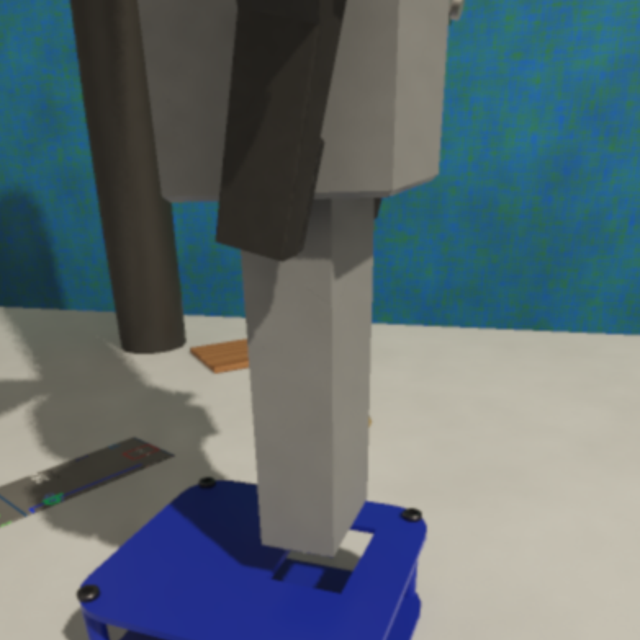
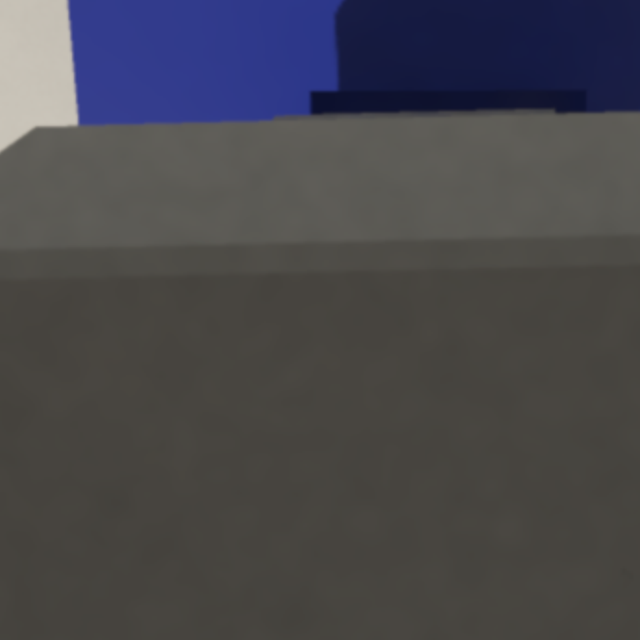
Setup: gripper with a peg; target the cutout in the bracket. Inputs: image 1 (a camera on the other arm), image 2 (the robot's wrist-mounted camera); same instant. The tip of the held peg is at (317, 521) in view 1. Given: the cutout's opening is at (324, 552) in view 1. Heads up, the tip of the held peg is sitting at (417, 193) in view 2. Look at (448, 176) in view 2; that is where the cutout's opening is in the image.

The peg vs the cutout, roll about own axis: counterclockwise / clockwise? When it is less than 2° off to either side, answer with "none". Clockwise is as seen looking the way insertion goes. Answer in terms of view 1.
none

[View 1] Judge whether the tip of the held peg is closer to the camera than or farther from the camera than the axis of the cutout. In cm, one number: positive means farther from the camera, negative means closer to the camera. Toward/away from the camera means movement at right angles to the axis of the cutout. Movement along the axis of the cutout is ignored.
-0.3

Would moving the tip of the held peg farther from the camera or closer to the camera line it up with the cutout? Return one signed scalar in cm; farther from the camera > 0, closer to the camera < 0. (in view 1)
0.3

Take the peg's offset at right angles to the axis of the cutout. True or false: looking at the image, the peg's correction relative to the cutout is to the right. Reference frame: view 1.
True

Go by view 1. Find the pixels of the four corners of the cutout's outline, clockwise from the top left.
(310, 517), (376, 528), (340, 594), (266, 578)

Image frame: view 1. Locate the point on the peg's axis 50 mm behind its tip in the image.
(313, 314)

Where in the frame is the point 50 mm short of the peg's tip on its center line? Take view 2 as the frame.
(403, 330)

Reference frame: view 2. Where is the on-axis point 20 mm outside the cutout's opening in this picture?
(447, 216)

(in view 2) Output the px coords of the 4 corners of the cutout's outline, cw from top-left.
(309, 91), (586, 89), (582, 258), (315, 259)

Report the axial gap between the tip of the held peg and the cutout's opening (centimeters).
1.1 cm

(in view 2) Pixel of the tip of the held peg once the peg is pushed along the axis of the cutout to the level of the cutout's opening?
(419, 173)

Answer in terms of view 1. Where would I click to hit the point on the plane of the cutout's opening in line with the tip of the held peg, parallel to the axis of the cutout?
(318, 558)

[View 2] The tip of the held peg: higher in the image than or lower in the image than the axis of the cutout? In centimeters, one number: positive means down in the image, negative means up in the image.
0.0
